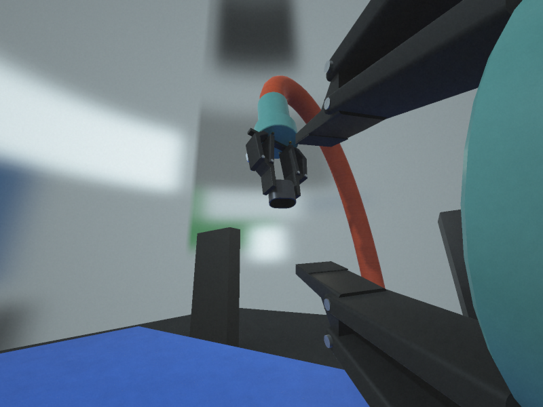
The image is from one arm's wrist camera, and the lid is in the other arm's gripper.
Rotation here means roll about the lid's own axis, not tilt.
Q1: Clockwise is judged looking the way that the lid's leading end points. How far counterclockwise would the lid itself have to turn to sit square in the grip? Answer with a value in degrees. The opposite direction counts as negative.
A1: 28
